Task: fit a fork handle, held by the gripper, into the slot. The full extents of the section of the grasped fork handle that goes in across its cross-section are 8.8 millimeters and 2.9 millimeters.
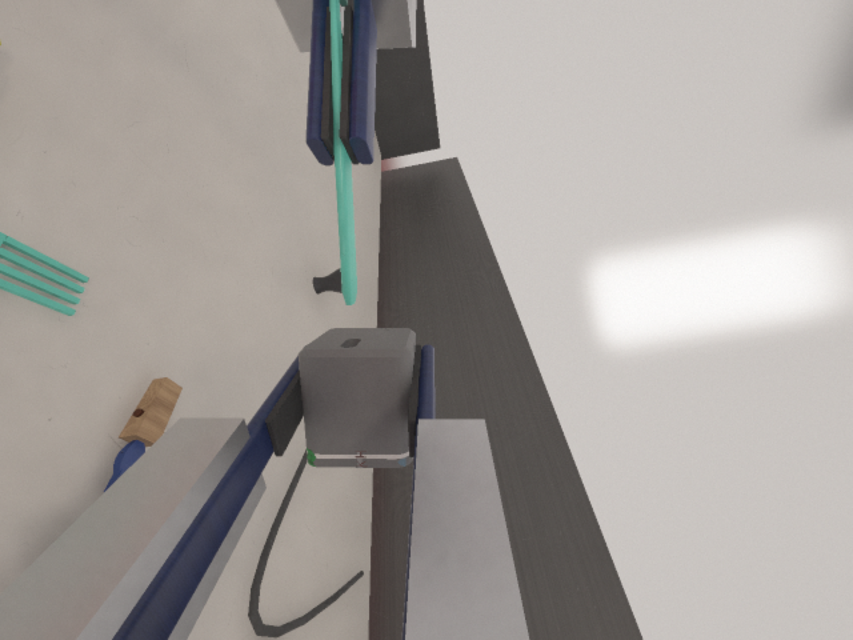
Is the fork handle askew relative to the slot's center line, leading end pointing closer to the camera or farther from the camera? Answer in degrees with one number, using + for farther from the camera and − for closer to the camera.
0
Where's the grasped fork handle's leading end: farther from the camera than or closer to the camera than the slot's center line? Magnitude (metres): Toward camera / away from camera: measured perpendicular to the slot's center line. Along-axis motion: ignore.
farther, 0.0022 m
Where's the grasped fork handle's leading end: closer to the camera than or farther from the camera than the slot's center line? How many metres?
farther, 0.0022 m
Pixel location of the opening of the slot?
(351,342)
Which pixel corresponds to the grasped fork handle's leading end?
(350,304)
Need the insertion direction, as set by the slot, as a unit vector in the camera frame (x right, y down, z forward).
[0.01, 0.98, 0.19]
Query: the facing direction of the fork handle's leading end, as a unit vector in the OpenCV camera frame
[0.01, 0.98, 0.19]
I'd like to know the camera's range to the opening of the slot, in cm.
10.2 cm
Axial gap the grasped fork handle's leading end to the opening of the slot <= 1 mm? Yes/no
no
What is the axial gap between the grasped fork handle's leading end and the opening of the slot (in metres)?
0.0116 m
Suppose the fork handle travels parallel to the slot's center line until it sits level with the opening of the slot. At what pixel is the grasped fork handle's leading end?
(352,341)
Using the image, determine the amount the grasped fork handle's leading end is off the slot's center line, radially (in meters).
0.0023 m
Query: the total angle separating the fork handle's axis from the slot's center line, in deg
0 degrees
